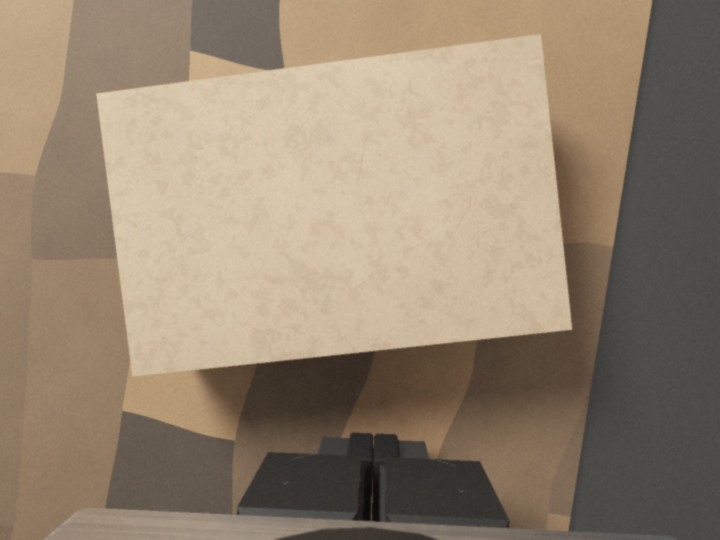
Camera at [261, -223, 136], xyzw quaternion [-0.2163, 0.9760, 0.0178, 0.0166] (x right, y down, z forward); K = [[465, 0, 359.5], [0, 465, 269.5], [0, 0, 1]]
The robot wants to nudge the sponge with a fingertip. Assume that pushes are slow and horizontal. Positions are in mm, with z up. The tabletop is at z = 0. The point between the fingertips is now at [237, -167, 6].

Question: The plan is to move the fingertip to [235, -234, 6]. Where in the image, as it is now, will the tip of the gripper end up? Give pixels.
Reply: [481, 260]

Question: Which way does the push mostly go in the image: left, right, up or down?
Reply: up

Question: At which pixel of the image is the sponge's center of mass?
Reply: [336, 215]

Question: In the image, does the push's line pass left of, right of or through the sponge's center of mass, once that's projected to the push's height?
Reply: Right of it

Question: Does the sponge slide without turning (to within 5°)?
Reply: No
